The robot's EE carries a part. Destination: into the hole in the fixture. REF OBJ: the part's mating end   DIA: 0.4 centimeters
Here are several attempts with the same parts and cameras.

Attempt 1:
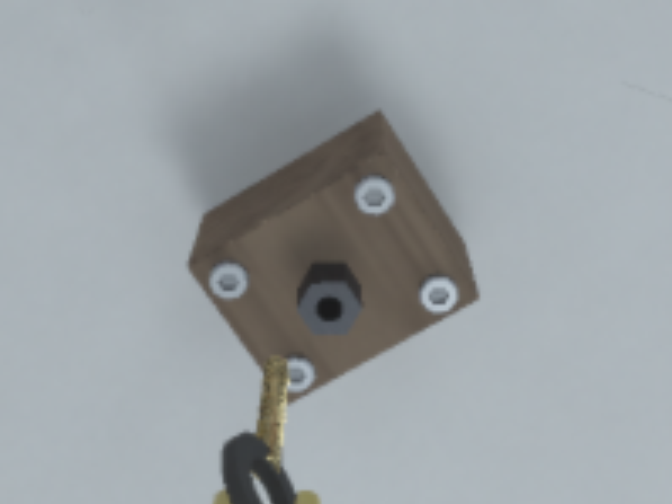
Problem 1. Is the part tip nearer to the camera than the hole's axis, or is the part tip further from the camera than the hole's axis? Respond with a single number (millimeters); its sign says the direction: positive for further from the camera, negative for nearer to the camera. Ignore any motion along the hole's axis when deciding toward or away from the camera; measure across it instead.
2.1
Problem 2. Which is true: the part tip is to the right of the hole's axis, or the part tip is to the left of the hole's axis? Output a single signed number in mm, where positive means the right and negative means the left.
-7.9
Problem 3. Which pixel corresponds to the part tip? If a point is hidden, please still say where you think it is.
(276,366)
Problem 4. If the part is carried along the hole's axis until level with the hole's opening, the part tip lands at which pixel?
(282,317)

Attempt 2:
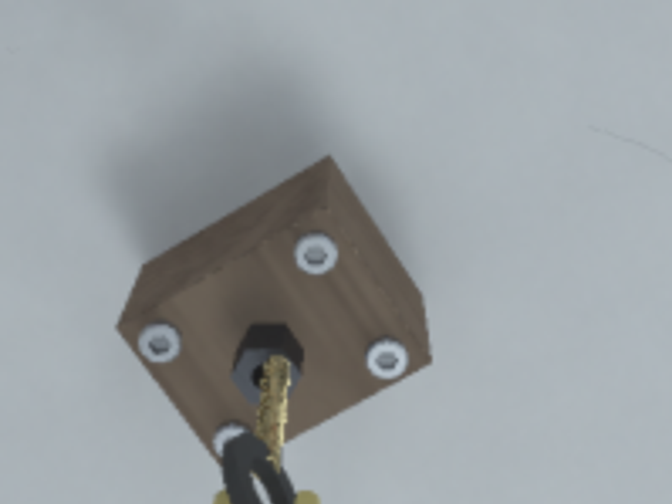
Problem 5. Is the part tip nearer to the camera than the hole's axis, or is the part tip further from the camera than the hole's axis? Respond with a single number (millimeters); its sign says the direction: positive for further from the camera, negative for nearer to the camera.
-2.2
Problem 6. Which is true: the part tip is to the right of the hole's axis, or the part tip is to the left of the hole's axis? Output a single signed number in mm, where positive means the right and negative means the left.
1.5
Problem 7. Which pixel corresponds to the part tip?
(276,366)
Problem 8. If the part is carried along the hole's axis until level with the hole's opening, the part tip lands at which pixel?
(277,365)

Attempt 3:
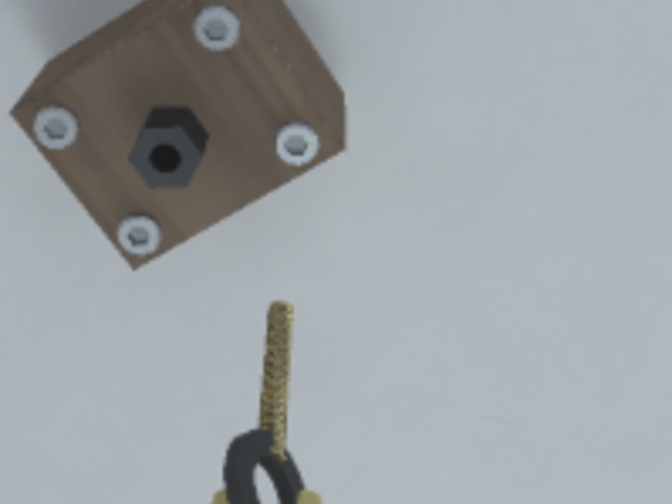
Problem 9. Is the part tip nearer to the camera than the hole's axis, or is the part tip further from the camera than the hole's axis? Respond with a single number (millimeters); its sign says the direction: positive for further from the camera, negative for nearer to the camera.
17.7
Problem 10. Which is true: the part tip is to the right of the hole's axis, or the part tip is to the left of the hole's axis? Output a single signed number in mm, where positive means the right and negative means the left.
21.5
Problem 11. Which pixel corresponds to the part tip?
(281,308)
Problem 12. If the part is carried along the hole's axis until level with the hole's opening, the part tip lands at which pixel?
(282,289)
